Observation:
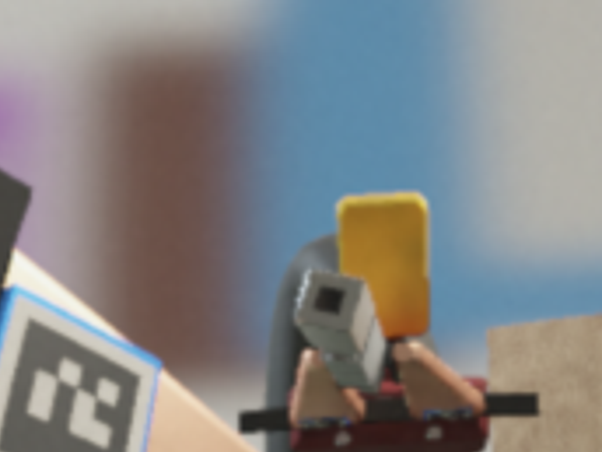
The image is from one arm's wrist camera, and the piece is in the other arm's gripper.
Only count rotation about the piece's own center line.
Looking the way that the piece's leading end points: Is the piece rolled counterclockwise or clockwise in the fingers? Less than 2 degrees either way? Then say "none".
counterclockwise
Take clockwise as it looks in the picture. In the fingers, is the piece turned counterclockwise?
no
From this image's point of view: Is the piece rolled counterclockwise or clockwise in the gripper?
clockwise
